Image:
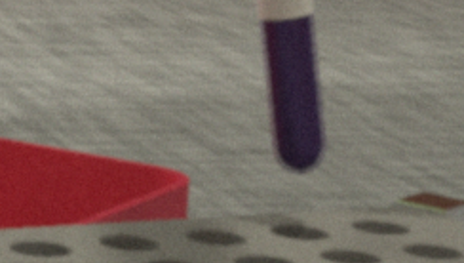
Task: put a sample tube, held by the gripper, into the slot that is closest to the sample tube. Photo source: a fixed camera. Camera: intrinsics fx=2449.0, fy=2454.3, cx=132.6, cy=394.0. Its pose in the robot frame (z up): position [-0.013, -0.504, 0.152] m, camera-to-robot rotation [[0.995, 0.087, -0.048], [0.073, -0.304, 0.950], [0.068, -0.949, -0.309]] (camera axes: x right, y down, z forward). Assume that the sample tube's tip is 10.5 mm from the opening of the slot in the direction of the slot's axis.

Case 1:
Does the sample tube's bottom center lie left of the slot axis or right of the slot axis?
left

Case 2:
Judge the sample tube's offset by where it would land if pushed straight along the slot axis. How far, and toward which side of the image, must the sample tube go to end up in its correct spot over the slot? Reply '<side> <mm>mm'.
right 1mm

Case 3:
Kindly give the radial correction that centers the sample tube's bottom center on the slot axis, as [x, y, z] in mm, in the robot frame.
[0.7, -3.8, 0.0]

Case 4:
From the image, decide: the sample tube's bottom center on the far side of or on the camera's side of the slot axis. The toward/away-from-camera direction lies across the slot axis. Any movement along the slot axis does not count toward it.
far side

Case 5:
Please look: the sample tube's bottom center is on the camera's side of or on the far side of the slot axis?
far side

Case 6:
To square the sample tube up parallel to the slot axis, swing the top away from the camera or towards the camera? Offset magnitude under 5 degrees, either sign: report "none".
none

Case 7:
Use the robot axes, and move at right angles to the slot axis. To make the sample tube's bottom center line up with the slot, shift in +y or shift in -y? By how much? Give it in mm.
-y, 4 mm

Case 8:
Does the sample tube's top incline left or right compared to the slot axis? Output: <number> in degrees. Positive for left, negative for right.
+11

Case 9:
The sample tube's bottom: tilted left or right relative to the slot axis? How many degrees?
right, 11 degrees

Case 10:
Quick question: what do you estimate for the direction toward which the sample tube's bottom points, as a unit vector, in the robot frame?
[0.19, 0.02, -0.98]

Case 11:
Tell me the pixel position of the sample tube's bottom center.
(302, 173)

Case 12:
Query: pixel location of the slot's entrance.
(300, 231)

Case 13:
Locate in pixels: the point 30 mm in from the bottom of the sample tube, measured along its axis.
(286, 16)

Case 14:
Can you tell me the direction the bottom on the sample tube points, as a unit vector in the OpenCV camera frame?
[0.12, 0.94, 0.31]

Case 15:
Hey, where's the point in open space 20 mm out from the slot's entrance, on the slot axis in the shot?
(310, 128)

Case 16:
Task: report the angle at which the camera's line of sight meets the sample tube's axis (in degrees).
76 degrees

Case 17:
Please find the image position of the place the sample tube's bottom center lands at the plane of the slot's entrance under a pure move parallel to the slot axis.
(297, 226)

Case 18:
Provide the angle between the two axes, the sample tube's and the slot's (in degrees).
11 degrees
